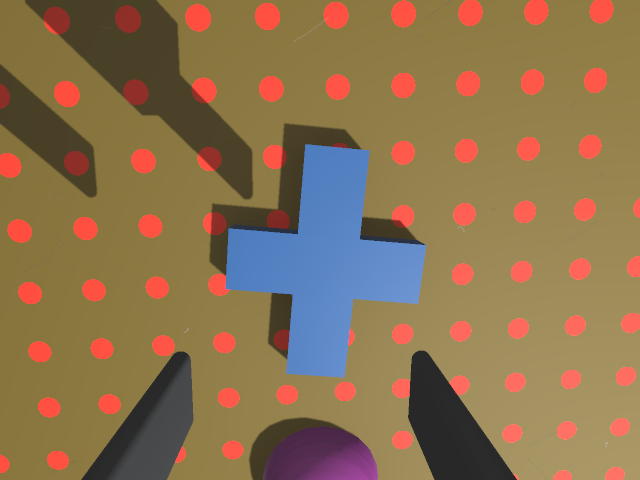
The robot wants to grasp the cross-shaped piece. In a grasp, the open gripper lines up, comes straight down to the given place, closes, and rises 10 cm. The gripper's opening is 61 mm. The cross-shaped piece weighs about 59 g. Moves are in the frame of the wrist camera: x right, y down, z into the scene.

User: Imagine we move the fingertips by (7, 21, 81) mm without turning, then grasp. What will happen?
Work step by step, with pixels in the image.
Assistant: Open fingertips: (262, 367) and (385, 366)
Their height above the table: 6 mm
Way in: clear.
The fingers overlap it by 8 mm from their tips.
Width at the pads: 27 mm
Once gripped, the pads press on it head-on.
Weight: about 59 g
Center of mass: (325, 263), 49 mm horizontally from the middle of where it's gripped
The pads can hold that.
Answer: It's held firmly, and lifts cleanly.
